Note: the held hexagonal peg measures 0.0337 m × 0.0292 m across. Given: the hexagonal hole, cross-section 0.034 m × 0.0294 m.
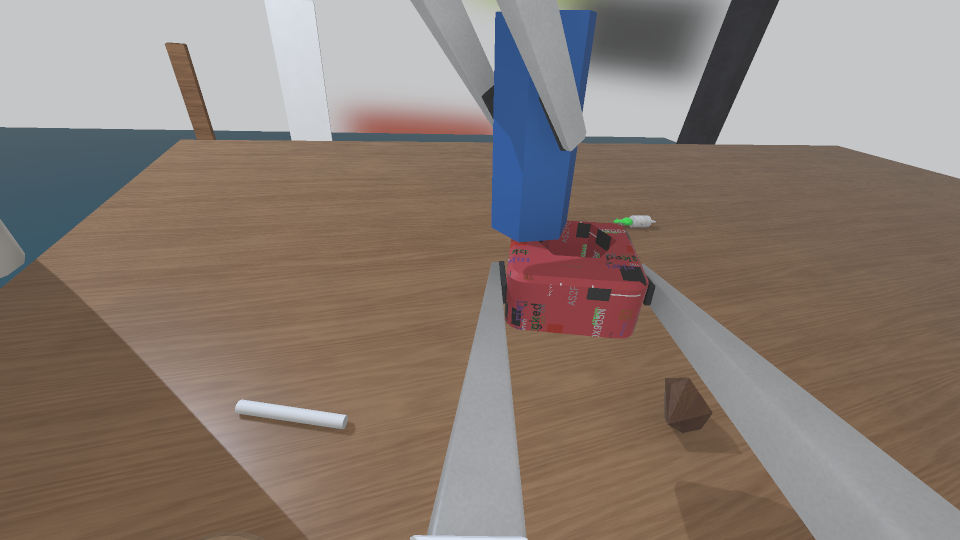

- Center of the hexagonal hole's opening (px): (573, 238)
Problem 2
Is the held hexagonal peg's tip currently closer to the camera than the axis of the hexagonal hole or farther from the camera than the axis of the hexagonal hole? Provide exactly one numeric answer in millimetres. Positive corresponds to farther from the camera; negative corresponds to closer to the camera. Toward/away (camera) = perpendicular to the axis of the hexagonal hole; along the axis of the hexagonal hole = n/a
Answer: +8.1
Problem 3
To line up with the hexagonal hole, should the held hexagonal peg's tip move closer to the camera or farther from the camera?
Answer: Closer
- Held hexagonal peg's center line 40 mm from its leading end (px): (537, 127)
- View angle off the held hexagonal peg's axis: 64°
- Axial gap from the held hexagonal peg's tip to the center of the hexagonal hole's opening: 0.2 mm
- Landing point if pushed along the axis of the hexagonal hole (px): (529, 225)
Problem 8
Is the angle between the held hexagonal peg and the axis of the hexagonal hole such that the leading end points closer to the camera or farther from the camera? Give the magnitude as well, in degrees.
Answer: 0°
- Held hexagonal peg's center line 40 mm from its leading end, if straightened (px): (537, 127)
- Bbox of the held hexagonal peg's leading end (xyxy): [492, 210, 565, 241]
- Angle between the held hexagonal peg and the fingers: 31°
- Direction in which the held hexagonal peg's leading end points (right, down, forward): [0.00, 0.83, 0.56]
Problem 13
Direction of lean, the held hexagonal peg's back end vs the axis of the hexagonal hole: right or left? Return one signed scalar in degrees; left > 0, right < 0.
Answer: 0
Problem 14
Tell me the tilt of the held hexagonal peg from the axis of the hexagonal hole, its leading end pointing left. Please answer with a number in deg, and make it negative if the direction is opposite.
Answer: 0
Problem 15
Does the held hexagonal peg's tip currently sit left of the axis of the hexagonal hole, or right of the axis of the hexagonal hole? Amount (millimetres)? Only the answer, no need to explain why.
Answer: Left, 19.0 mm
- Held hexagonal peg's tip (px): (529, 224)
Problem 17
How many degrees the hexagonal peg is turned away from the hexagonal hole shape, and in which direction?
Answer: 16° counterclockwise
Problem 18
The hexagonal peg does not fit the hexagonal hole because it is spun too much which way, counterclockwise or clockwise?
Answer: counterclockwise
